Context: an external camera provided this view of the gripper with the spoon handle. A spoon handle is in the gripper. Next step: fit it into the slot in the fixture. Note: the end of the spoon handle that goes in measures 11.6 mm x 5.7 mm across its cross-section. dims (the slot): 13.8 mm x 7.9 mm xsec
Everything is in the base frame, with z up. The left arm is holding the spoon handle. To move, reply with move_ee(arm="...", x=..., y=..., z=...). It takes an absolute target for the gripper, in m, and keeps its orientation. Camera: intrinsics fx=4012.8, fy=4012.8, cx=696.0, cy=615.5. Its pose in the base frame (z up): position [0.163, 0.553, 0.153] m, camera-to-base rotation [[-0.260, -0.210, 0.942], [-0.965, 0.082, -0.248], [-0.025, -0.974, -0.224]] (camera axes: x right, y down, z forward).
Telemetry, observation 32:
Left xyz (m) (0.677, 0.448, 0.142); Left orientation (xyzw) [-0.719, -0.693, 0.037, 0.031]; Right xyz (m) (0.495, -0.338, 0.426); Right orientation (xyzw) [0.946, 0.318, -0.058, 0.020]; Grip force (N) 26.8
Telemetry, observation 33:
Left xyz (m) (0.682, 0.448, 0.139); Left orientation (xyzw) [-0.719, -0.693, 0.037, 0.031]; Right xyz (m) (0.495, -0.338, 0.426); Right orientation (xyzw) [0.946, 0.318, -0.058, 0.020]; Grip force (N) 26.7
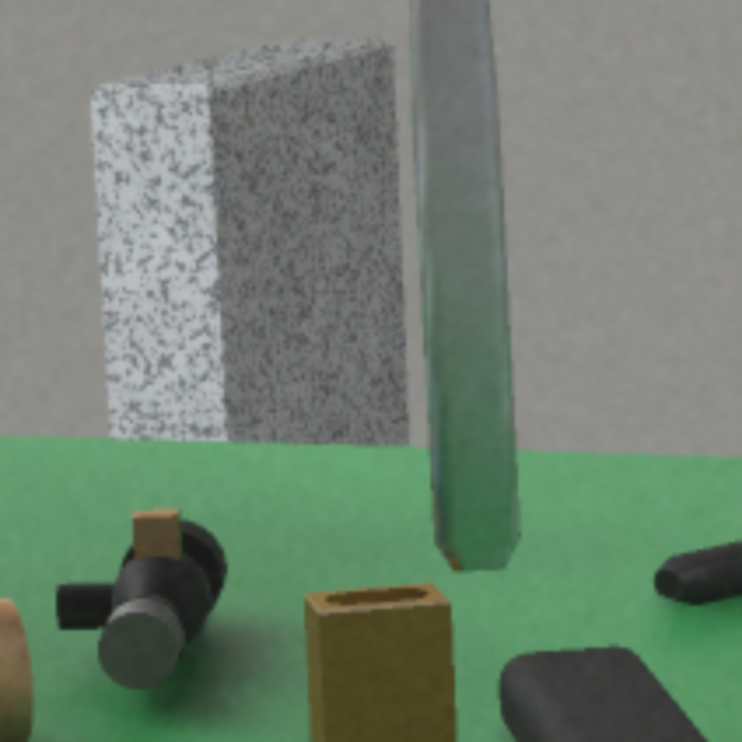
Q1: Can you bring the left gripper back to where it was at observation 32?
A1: move_ee(arm="left", x=0.677, y=0.448, z=0.142)
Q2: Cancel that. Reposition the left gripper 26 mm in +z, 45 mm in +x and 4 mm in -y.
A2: move_ee(arm="left", x=0.727, y=0.444, z=0.165)
